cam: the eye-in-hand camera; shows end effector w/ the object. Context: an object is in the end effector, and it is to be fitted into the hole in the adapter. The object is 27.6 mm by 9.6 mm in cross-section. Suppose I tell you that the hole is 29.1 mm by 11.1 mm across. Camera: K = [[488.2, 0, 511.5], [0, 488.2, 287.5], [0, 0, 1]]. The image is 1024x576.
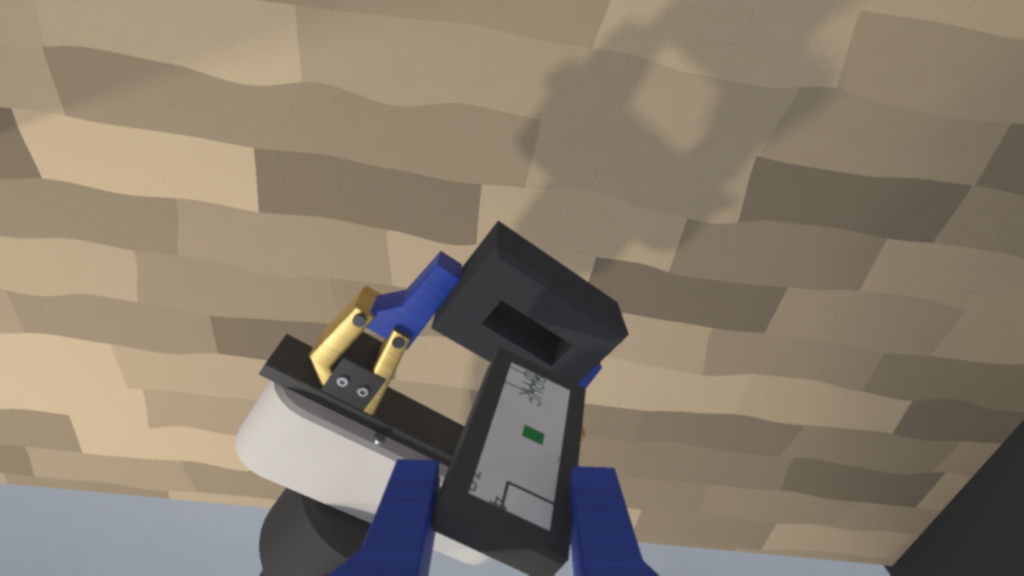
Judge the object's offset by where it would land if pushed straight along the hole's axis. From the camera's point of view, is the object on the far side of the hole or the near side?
The far side
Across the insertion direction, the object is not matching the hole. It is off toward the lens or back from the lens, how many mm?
Back from the lens, 0.9 mm.
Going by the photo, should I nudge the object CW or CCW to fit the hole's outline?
Nudge it 13° CW.
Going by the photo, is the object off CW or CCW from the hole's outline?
It's off 13° CCW.
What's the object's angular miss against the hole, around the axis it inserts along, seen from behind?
13 degrees counterclockwise
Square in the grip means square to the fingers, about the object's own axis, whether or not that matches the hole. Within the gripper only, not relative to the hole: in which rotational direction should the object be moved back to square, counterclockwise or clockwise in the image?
Counterclockwise
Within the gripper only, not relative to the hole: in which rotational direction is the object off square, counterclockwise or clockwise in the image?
Clockwise
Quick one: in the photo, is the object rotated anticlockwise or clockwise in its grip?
It's rotated clockwise in its grip.
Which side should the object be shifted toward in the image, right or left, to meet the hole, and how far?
Left, 1.9 mm
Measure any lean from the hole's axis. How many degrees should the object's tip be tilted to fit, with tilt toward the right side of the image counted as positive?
-11°
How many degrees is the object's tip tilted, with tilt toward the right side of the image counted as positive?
11°
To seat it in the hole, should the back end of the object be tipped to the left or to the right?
right
